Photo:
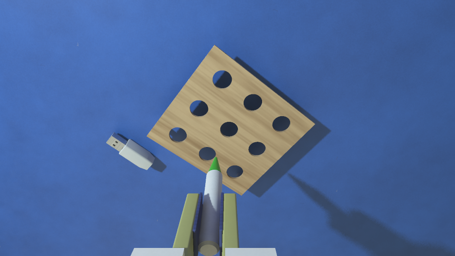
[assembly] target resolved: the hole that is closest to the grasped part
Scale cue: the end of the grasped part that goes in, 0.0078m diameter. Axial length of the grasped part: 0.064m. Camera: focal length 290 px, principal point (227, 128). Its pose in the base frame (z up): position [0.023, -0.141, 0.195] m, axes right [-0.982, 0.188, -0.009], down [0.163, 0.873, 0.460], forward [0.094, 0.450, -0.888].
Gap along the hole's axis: 37.0 mm

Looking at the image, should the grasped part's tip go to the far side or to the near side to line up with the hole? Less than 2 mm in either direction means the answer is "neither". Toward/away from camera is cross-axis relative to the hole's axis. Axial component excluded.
neither
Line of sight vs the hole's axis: 28 degrees
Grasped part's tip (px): (215, 158)
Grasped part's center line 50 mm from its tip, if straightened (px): (210, 222)

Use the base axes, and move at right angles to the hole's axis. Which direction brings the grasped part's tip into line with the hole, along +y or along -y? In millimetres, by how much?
+y, 2.3 mm
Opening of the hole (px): (229, 129)

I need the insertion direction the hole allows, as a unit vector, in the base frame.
[0.00, 0.00, -1.00]
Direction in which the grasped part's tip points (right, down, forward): [0.01, -0.46, 0.89]
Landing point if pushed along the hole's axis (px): (218, 128)

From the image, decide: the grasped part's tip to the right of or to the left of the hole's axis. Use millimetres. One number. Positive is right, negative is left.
-7.5

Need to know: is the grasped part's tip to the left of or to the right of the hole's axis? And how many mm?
Left, 7.5 mm

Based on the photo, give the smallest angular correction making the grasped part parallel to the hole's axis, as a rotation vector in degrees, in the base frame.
[0, 0, 0]
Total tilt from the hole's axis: 0 degrees
